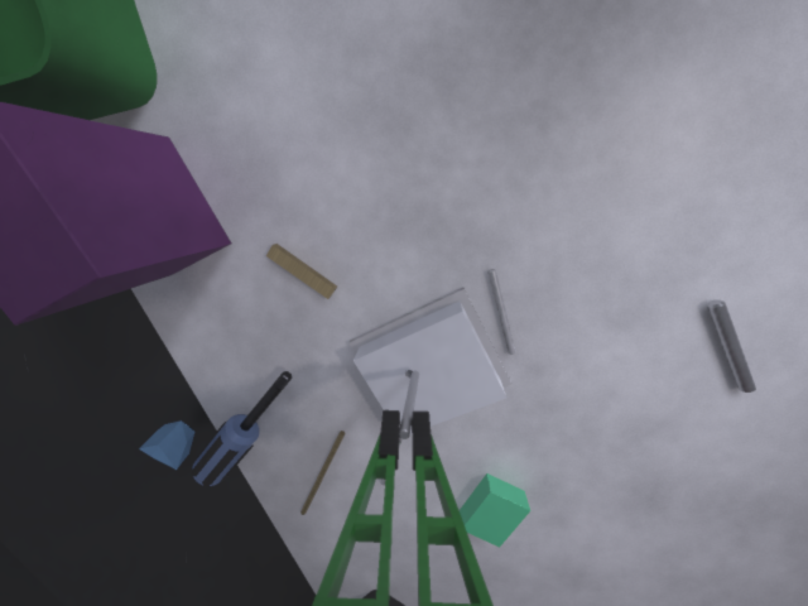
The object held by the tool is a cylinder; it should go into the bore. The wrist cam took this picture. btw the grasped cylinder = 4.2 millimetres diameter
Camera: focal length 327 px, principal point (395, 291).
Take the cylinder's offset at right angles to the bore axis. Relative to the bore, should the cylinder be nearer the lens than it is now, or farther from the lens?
Farther

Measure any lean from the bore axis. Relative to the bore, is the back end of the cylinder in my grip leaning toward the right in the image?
No

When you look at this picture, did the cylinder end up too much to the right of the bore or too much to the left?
right

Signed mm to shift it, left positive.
3 mm

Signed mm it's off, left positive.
-3 mm

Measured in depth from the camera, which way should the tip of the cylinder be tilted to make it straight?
Toward the camera

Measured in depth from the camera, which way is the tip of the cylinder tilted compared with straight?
Away from the camera
